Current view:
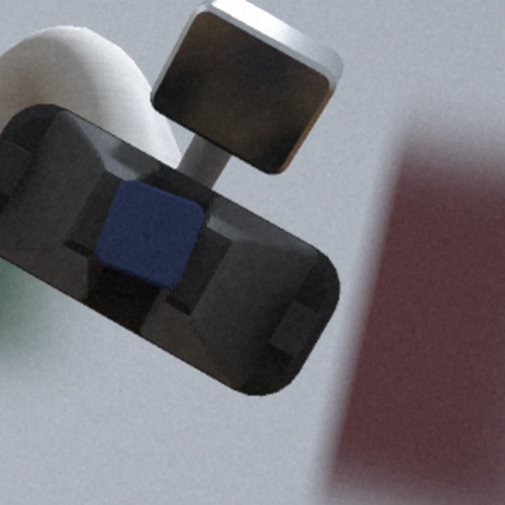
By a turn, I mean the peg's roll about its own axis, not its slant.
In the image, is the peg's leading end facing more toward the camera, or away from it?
Toward
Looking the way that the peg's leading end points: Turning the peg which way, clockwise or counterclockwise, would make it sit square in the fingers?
Counterclockwise
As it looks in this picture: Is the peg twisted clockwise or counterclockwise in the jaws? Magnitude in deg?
Counterclockwise, 9 degrees
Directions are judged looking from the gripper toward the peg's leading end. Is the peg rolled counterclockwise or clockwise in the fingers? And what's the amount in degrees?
Clockwise, 9 degrees
